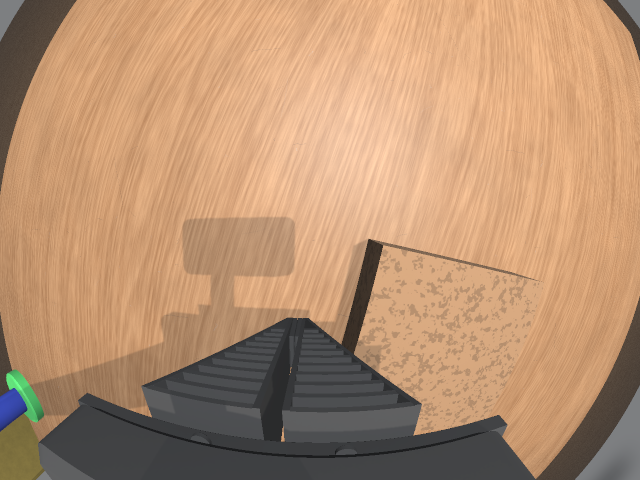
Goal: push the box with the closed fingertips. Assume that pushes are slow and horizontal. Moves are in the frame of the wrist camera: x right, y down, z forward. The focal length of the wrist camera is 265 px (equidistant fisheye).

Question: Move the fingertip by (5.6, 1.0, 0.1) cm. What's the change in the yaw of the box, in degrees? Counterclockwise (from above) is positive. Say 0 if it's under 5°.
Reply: 0

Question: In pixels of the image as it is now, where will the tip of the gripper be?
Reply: (394, 344)

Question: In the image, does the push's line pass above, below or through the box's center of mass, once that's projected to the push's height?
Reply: Through it

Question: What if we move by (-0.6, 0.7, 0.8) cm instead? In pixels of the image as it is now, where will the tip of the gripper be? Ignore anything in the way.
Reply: (289, 338)

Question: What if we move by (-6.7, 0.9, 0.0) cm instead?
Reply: (190, 338)

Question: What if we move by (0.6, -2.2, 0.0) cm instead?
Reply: (308, 294)

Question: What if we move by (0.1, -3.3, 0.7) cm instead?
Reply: (299, 272)

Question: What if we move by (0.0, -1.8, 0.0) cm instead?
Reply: (297, 301)

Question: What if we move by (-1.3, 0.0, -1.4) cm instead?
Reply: (269, 341)
